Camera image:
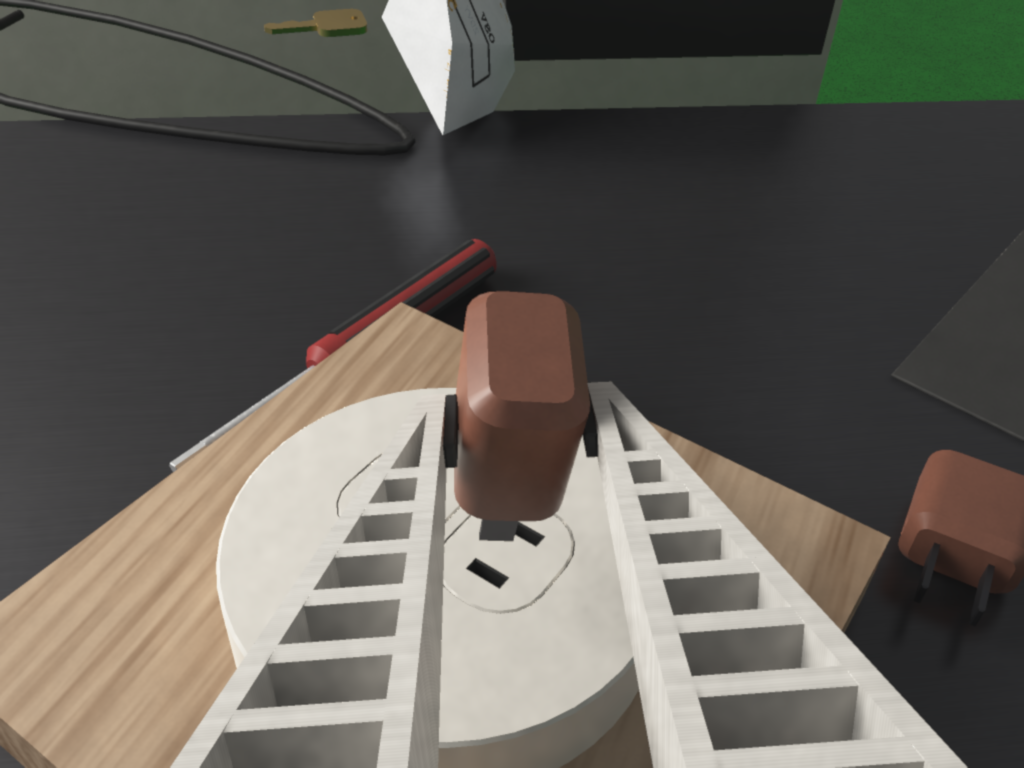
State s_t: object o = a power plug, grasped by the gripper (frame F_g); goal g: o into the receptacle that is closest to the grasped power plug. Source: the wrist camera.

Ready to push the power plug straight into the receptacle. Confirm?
No. Tilt the power plug's rear end 5.2 deg left and 7.2 deg to the far side, pivoting on its tip. Turn it 37.9 deg clockwise, as seen from its rear end. Move the power plug 3 mm right and 1 mm to the far side. Then slide it straight in.
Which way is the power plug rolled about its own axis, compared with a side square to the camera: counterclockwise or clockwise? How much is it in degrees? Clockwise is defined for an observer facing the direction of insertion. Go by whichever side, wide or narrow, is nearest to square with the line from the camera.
11.6 deg counterclockwise
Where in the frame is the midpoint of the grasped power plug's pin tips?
[494, 509]
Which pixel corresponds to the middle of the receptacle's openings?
[506, 552]
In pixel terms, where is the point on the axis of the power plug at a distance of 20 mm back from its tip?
[508, 445]
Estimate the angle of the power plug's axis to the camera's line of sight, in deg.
34.0
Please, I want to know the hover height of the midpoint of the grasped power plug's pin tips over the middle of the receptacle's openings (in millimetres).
14
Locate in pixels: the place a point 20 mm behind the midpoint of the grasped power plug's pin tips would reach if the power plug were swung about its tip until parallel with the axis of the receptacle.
[498, 433]
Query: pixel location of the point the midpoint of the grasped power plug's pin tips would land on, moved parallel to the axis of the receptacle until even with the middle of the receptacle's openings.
[492, 557]
